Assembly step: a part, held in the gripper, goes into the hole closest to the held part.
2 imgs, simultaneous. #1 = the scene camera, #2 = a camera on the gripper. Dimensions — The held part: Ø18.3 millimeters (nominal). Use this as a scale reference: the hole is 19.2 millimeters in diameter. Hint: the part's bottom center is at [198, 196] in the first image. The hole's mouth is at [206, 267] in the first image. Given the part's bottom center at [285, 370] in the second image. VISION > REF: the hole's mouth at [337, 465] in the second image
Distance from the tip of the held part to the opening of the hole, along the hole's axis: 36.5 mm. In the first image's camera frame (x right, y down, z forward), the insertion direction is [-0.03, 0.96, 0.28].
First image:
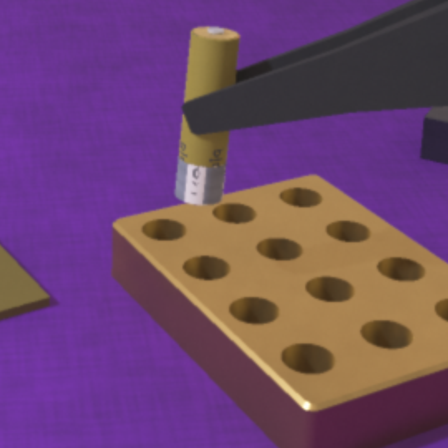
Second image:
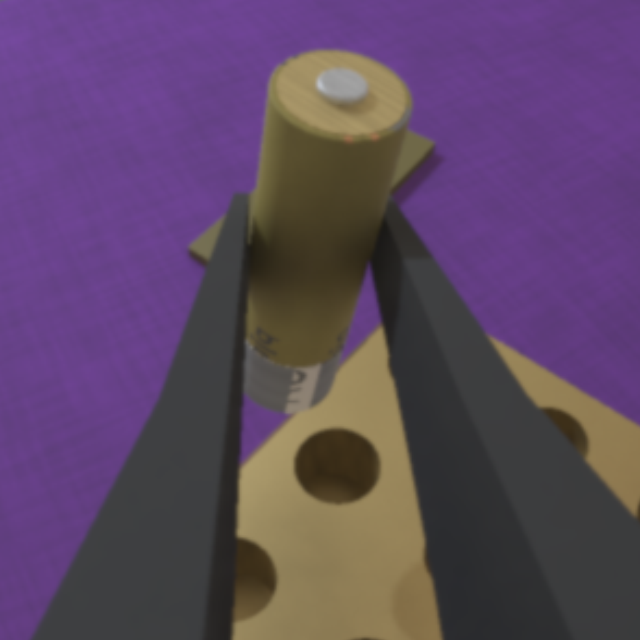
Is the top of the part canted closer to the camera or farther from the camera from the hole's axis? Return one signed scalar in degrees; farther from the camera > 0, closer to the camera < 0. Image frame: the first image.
5

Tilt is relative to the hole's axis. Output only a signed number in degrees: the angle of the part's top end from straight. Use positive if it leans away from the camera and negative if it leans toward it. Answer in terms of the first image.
5

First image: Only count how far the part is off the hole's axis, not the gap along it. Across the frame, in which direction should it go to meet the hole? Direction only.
right

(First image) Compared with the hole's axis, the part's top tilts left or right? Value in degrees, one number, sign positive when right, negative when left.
3

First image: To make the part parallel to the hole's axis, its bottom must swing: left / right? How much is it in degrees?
3° right

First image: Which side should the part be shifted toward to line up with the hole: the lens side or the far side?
the far side

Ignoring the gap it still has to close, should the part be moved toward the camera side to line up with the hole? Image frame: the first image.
No
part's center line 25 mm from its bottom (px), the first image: [205, 134]
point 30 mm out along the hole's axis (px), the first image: [209, 199]
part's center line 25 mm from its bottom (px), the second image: [302, 287]
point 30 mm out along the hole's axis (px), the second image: [347, 392]
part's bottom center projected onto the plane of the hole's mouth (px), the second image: [282, 462]
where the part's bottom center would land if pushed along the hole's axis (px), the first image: [195, 281]

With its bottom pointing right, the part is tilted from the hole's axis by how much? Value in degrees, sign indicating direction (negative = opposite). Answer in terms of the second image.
-6

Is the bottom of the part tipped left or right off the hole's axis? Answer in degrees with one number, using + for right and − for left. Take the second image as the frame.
-6
